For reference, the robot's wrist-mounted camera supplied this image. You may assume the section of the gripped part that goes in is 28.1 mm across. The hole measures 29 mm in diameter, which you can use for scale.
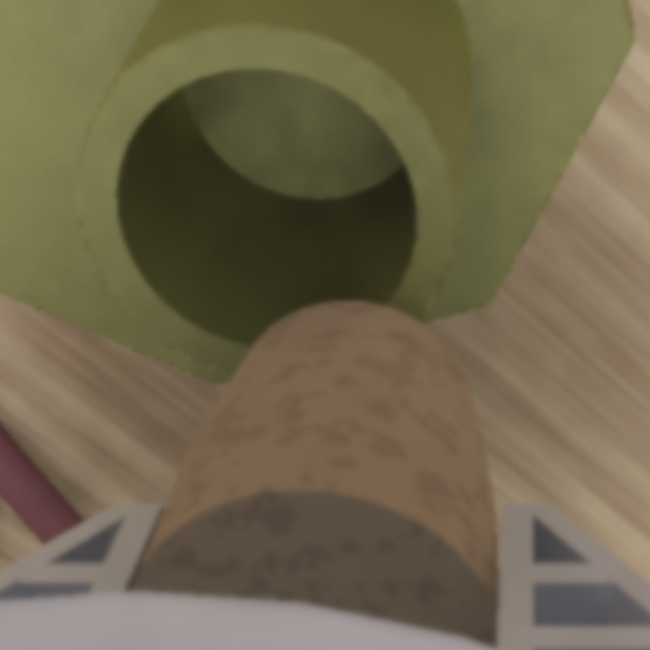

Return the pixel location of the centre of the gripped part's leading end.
(354, 408)

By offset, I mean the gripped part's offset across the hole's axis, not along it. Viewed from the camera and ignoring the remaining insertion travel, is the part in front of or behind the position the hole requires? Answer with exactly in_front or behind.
behind

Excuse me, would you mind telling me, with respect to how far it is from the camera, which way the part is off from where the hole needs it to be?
Too far from the camera

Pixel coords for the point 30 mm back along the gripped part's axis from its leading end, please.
(323, 590)

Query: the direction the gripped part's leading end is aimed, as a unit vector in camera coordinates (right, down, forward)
[0.00, -0.58, 0.82]

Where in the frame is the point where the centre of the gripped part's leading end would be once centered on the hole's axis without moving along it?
(252, 263)

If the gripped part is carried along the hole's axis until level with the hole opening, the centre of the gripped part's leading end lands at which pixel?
(363, 356)

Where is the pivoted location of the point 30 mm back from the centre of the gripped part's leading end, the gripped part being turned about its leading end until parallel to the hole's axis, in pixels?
(324, 590)

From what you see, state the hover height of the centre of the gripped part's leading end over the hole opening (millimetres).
10.7 mm

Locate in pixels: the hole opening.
(267, 215)
